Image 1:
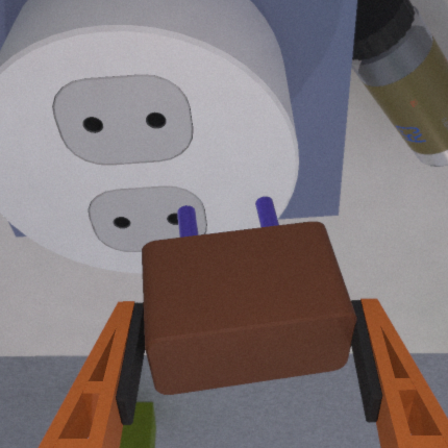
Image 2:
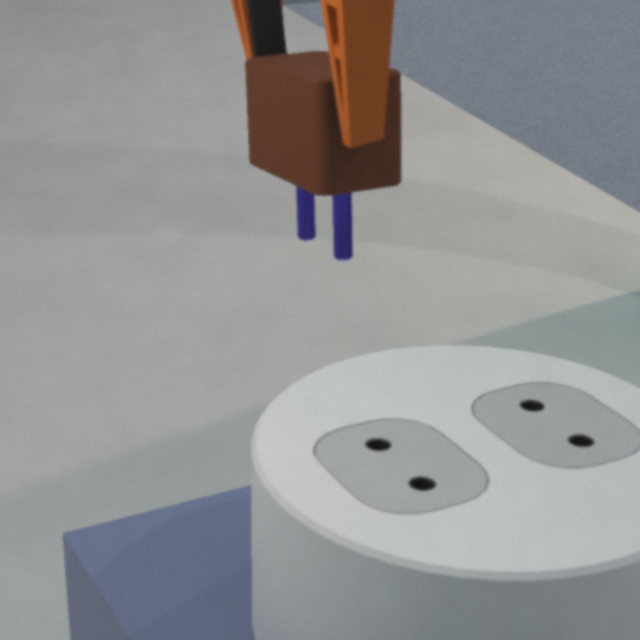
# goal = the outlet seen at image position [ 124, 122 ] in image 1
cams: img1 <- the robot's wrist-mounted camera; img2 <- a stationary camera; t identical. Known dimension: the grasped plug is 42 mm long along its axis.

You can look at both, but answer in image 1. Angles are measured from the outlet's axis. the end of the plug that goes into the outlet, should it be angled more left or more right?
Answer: right

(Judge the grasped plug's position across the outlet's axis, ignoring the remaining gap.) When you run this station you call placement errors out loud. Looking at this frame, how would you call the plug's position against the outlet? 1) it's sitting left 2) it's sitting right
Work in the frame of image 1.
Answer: 2

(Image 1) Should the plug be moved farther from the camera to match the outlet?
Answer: Yes

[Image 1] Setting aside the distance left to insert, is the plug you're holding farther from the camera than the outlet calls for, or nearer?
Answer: Nearer

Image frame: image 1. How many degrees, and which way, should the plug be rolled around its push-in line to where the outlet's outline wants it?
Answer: 2° counterclockwise.

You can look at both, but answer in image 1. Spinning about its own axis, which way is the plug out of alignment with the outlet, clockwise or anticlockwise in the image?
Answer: It's out clockwise.
